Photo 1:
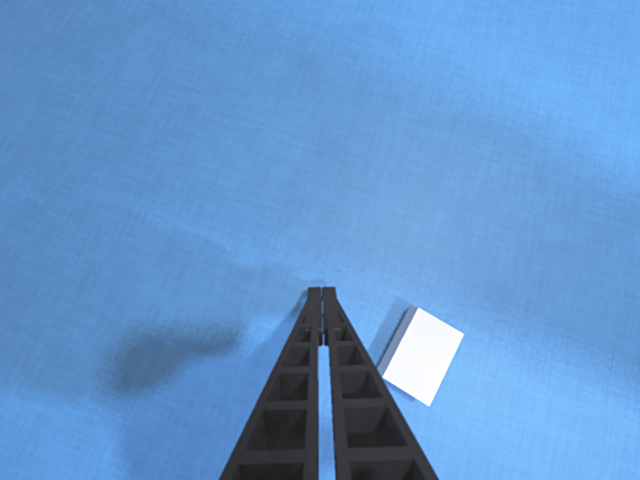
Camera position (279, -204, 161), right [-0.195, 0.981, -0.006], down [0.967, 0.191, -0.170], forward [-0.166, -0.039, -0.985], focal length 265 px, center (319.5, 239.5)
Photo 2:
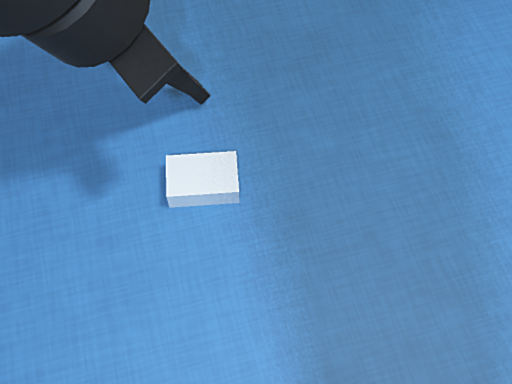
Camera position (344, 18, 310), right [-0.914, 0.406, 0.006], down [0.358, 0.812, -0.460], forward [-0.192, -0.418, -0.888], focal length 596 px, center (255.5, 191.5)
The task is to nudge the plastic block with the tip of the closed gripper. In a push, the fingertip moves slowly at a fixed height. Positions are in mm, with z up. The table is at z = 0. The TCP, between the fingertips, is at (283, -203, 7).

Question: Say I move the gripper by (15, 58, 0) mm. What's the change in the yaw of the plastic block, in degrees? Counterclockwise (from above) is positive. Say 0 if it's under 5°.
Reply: -27

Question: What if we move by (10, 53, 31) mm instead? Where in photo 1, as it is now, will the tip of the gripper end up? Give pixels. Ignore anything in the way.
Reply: (437, 341)
